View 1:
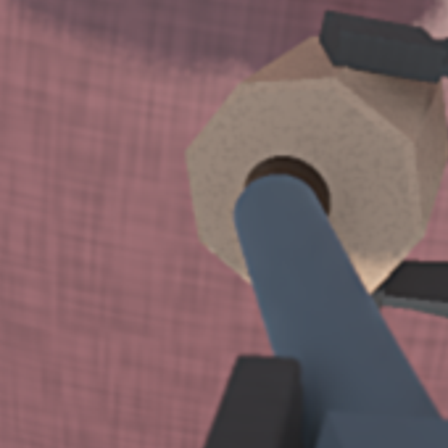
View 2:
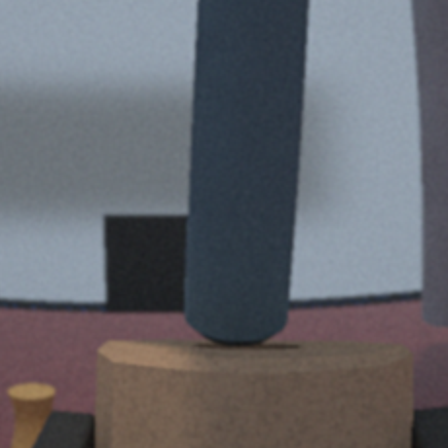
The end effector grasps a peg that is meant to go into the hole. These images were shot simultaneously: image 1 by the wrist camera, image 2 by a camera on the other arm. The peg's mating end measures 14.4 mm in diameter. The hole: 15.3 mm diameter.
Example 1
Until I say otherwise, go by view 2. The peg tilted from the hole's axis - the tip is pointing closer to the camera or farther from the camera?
farther
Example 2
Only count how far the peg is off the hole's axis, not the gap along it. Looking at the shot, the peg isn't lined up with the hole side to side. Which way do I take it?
Right
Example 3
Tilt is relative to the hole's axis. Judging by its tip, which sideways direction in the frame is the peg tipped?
Left
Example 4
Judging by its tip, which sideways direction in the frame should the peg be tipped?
Right
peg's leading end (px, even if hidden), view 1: (274, 210)
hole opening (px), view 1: (286, 198)
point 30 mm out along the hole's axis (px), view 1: (230, 267)
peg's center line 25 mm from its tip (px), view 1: (302, 277)
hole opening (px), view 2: (248, 346)
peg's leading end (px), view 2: (235, 330)
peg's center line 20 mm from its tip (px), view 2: (243, 194)
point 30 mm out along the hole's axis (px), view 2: (250, 138)
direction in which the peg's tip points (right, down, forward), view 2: [-0.05, 1.00, 0.05]
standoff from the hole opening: 2.3 mm
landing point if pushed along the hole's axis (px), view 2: (235, 345)
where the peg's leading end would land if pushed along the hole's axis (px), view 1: (278, 205)
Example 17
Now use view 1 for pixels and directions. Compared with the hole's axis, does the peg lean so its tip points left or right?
left
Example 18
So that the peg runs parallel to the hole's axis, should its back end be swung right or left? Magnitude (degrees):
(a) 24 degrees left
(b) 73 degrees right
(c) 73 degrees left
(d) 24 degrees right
a
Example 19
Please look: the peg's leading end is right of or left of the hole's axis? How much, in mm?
1.5 mm left
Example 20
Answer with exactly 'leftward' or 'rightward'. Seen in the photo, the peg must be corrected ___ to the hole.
rightward
